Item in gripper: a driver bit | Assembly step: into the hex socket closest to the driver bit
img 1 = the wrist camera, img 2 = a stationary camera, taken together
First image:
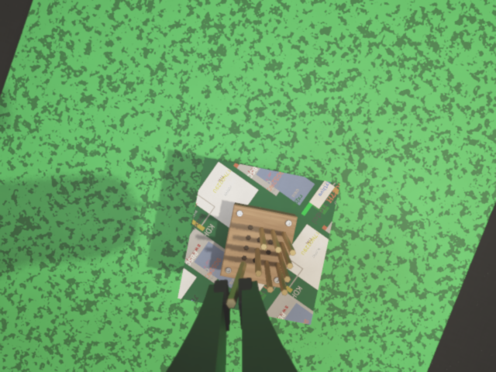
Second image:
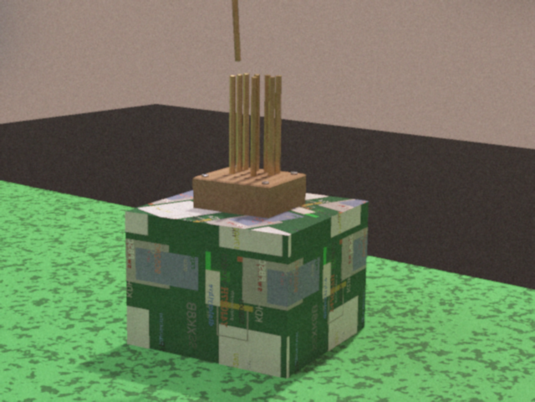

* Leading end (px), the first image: (243, 264)
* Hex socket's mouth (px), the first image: (248, 237)
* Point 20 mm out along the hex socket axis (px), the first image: (247, 243)
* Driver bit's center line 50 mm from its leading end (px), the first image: (234, 291)
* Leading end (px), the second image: (238, 61)
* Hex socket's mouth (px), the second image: (235, 176)
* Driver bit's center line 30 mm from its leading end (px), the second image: (235, 10)
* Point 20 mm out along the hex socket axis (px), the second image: (236, 144)
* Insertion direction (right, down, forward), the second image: [-0.01, 0.98, 0.21]
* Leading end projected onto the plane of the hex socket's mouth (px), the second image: (237, 177)
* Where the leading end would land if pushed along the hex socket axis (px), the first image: (246, 239)

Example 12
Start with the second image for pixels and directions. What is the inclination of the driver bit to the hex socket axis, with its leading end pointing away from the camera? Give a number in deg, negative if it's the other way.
1

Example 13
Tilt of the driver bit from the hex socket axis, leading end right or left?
Right

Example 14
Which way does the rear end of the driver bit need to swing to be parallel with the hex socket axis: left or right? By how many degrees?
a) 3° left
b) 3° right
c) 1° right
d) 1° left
b

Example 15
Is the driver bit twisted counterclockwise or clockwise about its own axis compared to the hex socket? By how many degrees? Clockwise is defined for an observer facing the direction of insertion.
Unclear from this view: somewhere between 4° counterclockwise and 49° counterclockwise. I'd look again from closer, or from another side.

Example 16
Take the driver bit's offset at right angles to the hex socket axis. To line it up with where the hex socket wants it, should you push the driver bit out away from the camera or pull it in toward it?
Push out
